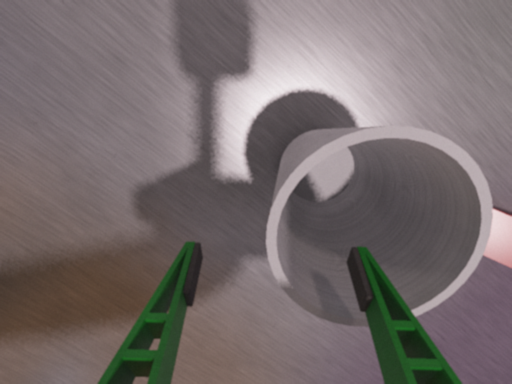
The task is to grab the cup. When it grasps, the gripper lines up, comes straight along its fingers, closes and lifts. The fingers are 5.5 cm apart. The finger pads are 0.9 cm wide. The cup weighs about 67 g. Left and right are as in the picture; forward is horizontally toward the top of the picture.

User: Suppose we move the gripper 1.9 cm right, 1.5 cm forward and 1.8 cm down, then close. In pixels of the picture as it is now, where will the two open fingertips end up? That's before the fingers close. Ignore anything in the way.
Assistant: (254, 196) and (385, 200)

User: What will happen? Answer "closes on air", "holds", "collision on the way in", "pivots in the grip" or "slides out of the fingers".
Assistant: holds
